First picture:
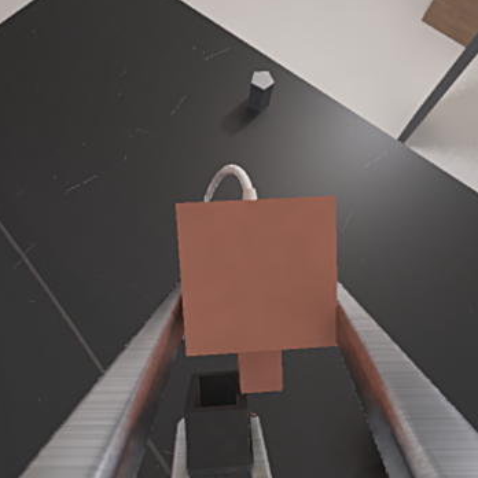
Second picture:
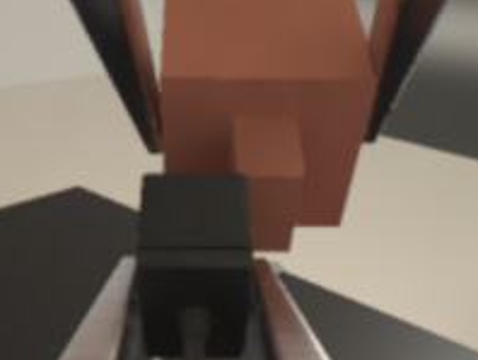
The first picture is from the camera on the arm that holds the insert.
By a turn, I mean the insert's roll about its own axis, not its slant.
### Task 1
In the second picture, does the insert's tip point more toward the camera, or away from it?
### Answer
toward

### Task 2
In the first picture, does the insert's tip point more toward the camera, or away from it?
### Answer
away

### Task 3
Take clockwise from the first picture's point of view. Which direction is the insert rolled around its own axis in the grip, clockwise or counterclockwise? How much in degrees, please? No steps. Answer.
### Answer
counterclockwise, 5°

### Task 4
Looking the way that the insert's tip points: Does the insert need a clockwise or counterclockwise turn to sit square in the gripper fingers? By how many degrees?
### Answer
clockwise, 5°

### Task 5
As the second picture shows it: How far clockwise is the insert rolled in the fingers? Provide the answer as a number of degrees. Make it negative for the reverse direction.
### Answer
5
